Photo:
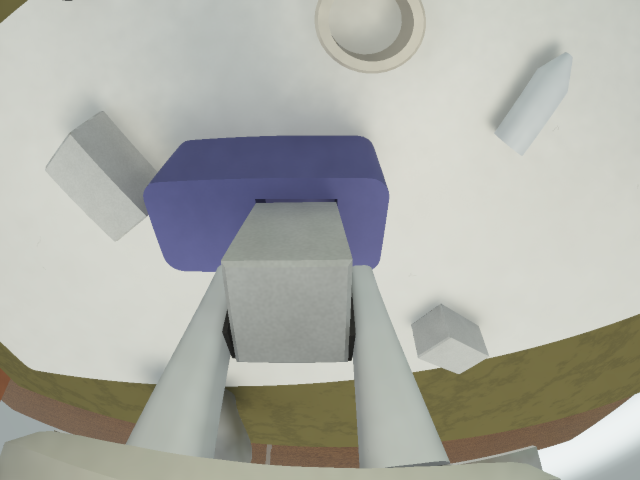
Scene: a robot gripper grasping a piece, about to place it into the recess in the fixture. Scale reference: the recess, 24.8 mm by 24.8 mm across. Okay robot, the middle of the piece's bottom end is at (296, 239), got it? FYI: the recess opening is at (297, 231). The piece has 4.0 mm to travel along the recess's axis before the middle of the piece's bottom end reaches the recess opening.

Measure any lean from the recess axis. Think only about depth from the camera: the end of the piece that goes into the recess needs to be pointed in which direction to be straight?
Toward the camera
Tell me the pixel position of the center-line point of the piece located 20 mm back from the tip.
(293, 266)
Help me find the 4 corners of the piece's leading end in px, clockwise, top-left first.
(259, 205), (332, 204), (332, 270), (264, 271)
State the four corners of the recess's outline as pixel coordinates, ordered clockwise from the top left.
(255, 199), (337, 198), (335, 260), (263, 260)
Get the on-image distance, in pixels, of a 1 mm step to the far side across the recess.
2.5
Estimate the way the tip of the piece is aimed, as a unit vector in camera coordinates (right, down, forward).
[-0.03, -0.35, 0.94]
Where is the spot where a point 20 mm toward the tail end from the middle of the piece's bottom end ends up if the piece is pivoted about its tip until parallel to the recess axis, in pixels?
(293, 286)
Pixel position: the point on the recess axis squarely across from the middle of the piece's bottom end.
(296, 239)
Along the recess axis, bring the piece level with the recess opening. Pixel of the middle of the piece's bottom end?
(297, 231)
